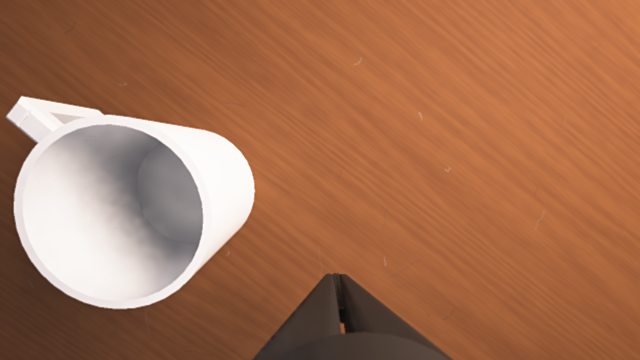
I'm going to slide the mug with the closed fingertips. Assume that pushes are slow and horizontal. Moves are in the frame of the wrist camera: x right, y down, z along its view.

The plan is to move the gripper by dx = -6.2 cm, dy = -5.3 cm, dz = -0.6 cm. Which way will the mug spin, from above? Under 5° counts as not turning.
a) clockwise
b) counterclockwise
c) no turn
b

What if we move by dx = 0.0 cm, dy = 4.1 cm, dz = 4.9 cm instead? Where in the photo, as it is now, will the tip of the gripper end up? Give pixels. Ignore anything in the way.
[332, 312]

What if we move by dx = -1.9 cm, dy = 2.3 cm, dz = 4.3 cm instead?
[305, 291]

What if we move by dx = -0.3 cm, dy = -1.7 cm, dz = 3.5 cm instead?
[328, 235]
